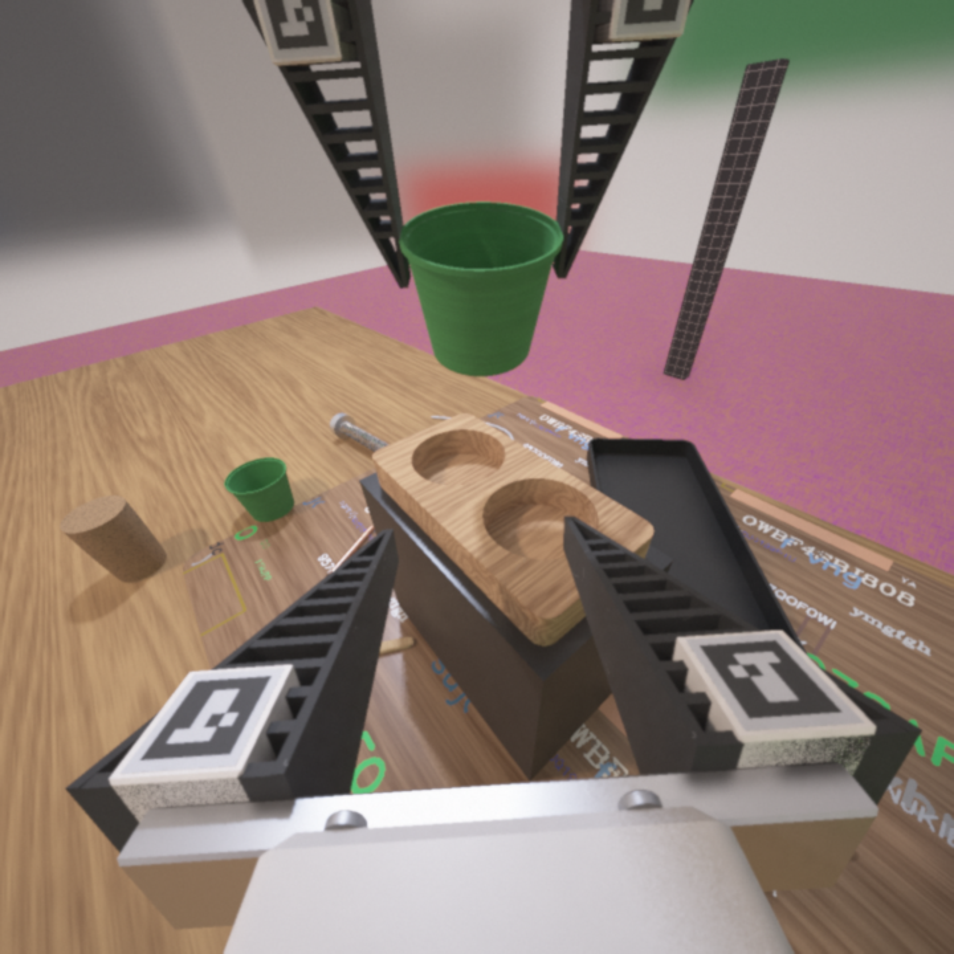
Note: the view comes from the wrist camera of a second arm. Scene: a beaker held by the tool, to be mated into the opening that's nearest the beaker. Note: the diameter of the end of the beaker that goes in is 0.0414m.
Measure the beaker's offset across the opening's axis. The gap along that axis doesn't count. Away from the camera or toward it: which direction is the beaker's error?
Toward the camera.
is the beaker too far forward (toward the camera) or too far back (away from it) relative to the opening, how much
too far forward, 3.0 mm
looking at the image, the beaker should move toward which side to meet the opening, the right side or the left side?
the left side
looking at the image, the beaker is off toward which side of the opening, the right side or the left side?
the right side
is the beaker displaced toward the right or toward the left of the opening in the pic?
toward the right
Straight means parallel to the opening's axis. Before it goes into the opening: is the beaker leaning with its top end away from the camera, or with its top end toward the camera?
toward
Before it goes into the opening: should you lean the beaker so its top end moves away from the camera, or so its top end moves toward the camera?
away
